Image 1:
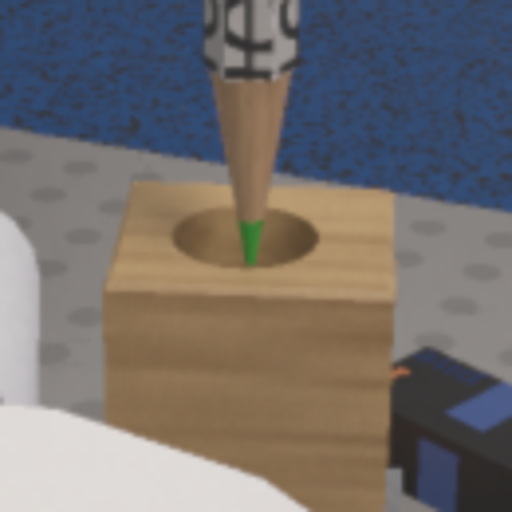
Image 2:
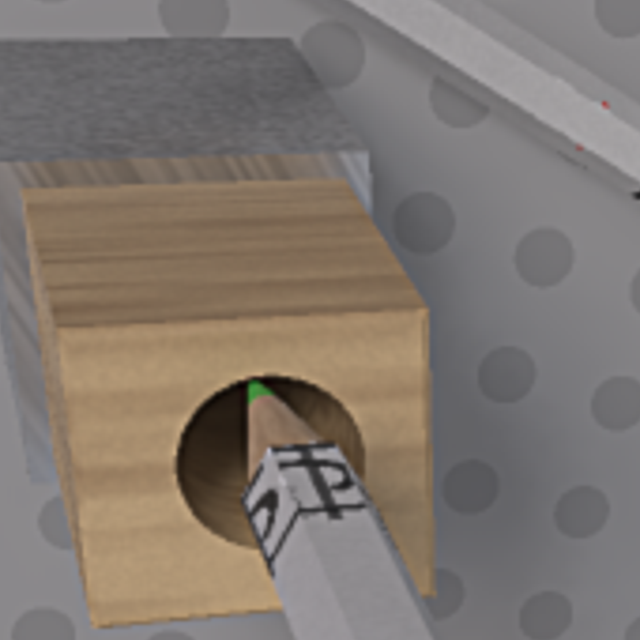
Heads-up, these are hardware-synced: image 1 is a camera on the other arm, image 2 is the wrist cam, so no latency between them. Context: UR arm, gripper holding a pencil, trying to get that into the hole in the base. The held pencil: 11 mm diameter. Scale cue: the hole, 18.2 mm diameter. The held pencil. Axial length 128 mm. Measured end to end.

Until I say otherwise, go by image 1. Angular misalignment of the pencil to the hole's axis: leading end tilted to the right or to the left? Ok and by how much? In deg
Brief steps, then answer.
Leading end at (250, 264)
30 mm back along its center line: (250, 25)
If it were straight, that would be at (254, 26)
The difference has a component of 3.1 px to the left
At about 8.83 px/mm, that's 3.1 / 8.83 = 0.4 mm
Its rear end leans asin(0.4 / 30) = 1° that way, so its leading end points to the right
=> Right, 1°

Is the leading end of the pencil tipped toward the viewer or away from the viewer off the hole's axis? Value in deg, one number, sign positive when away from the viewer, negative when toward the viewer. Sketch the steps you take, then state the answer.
Leading end at (250, 264)
30 mm back along its center line: (250, 25)
If it were straight, that would be at (254, 26)
The difference has a component of 1.0 px away from the viewer
At about 2.97 px/mm, that's 1.0 / 2.97 = 0.3 mm
Its rear end leans asin(0.3 / 30) = 1° that way, so its leading end points toward the viewer
=> -1

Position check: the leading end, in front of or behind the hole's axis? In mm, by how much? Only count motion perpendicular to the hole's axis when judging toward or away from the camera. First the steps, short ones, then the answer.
Image 1: leading end at (250, 264), hole at (245, 236)
Image 2: leading end at (255, 386), hole at (271, 464)
Let g be the gap along the axis, d the offset away from image 1's camera, and s the offset to the right in image 1
s ≈ 0.7 mm
In image 1 it looks -3.3 mm out along the axis: 0.9 g + 0.43 d = -3.3
In image 2 it looks -7.3 mm out along the axis: 0.41 g + 0.88 d - 0.22 s = -7.3
Solving: g = 0.3 mm, d = -8.2 mm
=> In front, 8.2 mm
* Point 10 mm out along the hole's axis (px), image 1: (246, 161)
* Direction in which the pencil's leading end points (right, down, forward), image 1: [0.01, 0.90, 0.43]
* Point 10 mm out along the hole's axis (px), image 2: (289, 506)
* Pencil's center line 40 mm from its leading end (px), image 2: (338, 569)
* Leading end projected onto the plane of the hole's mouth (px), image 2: (254, 386)
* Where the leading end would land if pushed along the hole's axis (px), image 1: (250, 265)
